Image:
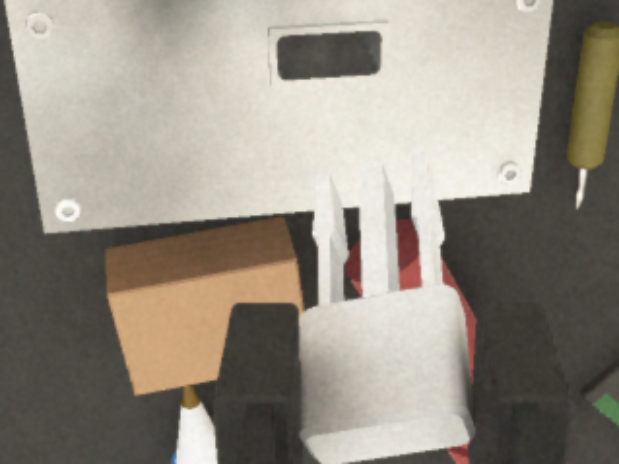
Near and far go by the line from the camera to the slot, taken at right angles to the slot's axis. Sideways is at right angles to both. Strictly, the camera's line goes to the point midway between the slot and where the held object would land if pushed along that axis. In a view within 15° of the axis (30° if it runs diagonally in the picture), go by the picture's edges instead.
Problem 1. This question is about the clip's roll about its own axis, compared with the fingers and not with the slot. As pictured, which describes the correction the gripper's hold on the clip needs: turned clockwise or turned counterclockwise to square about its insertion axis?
It needs to be turned clockwise.

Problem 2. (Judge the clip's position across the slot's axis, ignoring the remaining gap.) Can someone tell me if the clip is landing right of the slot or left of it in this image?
It's landing left of it.

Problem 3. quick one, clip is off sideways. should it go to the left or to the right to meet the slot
to the right

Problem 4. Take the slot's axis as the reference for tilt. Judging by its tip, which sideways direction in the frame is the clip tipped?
Right

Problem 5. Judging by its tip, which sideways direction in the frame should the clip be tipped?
Left

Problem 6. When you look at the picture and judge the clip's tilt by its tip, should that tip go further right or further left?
The tip should go further left.

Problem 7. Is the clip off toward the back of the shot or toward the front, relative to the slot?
Toward the back

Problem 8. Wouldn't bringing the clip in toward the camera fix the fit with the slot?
Yes

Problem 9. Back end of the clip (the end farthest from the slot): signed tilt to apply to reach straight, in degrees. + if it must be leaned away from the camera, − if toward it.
-15°

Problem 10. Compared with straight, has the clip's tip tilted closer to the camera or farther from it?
Closer to the camera.

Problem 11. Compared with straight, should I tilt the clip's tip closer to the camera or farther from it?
Farther from the camera.

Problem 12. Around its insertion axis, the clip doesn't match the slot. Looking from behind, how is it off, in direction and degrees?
Counter-clockwise by 19°

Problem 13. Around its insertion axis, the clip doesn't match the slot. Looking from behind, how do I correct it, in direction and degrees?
Clockwise by 19°
